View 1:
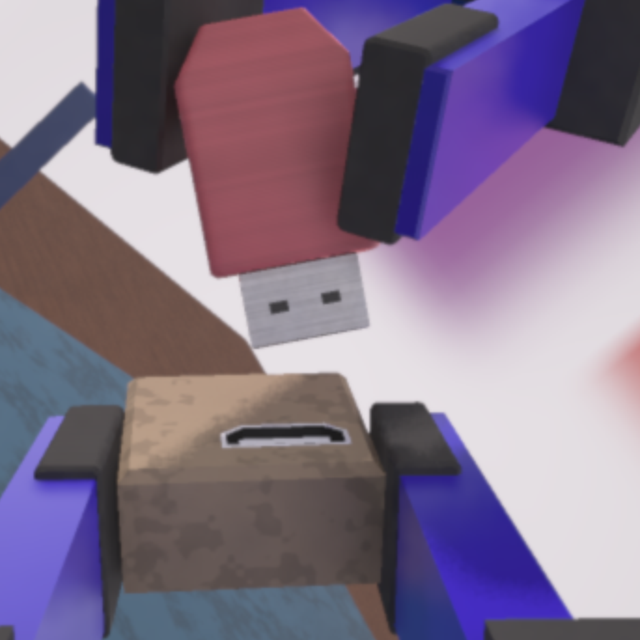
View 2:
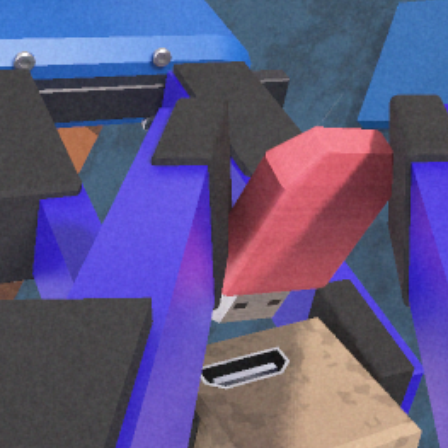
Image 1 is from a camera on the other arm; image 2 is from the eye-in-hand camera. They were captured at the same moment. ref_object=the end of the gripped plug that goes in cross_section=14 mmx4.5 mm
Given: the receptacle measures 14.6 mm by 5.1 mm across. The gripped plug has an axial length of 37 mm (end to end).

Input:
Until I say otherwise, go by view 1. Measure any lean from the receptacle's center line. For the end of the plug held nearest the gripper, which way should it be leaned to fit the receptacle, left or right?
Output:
right
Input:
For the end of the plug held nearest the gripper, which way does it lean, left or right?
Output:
left
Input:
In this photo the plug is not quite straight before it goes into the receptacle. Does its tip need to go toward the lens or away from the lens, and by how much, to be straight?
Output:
Away from the lens, 18°
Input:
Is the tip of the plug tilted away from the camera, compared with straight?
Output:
No
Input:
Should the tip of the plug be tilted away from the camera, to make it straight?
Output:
Yes
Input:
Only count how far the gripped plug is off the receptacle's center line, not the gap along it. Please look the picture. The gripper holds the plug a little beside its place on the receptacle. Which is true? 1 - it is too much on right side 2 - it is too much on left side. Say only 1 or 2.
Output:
1
